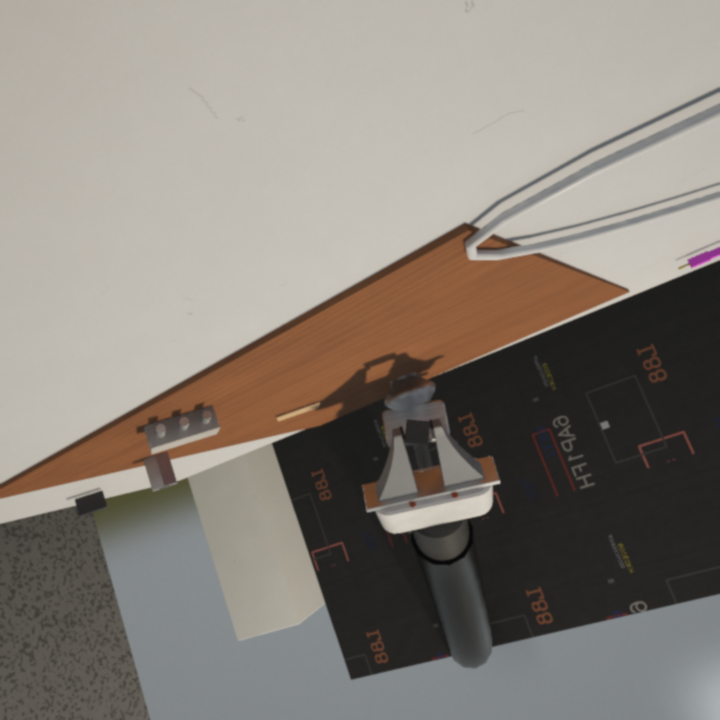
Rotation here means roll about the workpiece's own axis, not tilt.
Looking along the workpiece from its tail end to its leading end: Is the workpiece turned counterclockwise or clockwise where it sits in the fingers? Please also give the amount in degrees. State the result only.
19 degrees counterclockwise
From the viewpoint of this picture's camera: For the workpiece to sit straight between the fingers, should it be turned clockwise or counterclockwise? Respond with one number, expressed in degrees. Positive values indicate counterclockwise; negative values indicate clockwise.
19
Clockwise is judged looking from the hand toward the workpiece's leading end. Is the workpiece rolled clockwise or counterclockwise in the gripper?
counterclockwise
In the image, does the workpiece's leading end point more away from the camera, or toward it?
toward
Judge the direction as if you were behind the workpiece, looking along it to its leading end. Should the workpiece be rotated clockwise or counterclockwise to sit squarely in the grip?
clockwise
